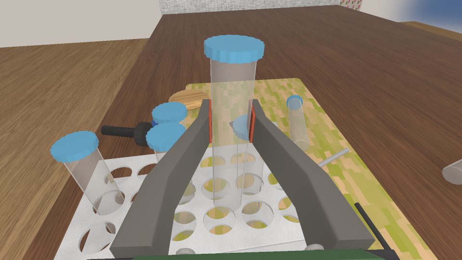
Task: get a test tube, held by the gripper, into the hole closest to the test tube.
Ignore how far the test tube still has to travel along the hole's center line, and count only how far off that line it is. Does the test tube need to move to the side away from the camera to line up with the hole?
No

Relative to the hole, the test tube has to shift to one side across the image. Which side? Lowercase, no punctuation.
left

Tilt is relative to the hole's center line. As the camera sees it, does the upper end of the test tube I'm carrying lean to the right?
Yes

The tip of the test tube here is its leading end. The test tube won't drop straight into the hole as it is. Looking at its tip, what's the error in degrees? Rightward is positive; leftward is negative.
-3°
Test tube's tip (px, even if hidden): (227, 201)
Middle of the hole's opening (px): (219, 218)
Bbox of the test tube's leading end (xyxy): [214, 190, 240, 212]
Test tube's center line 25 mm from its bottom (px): (228, 181)
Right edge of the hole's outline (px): (235, 217)
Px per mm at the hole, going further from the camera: 1.1
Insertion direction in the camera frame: [0.03, 0.79, 0.61]
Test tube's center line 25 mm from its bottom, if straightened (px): (226, 181)
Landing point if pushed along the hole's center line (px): (227, 209)
